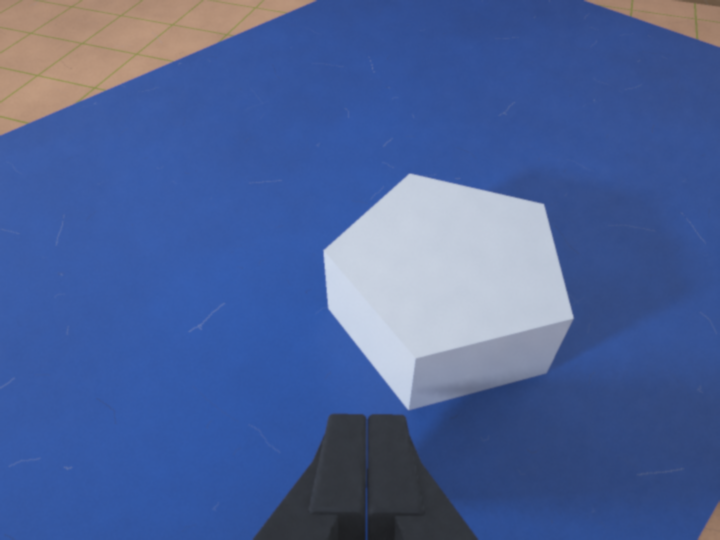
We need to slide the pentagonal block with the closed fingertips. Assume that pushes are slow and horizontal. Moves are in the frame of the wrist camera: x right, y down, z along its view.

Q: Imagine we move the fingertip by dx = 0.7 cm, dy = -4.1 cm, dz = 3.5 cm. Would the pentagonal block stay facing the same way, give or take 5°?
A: No

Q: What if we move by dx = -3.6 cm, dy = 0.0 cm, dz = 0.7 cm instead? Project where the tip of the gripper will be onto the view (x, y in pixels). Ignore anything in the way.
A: (221, 453)

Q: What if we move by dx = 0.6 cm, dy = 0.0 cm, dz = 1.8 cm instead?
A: (388, 441)

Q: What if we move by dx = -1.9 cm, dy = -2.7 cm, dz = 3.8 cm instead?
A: (303, 331)
